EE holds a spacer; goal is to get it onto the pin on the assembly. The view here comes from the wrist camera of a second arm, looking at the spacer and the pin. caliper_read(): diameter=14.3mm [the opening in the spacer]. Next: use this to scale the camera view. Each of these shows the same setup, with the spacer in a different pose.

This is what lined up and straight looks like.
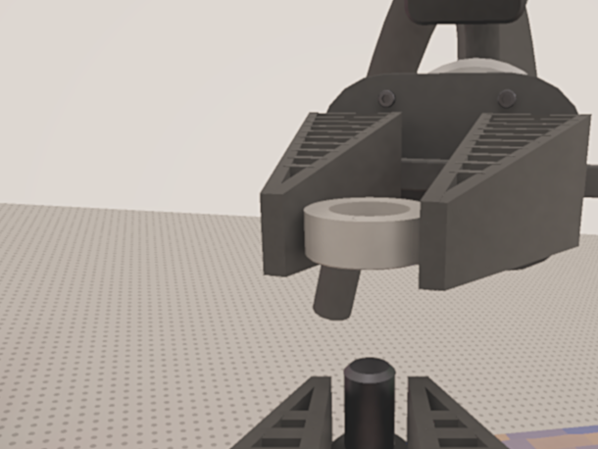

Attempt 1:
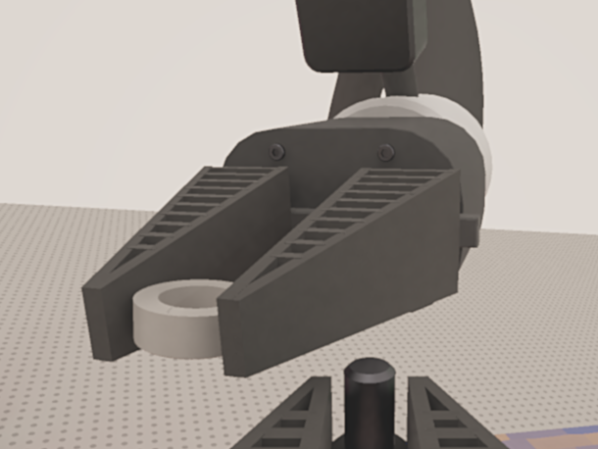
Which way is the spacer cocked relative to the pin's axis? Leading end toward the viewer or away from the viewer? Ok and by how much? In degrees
Toward, 1°
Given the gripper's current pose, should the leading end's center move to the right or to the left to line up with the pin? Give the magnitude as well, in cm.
Right, 3.2 cm
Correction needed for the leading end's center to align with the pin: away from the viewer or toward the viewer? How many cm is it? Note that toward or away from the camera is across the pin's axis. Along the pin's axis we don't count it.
Toward, 0.8 cm
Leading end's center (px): (198, 336)
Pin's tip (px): (369, 365)
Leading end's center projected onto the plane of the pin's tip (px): (199, 358)
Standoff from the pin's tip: 0.5 cm
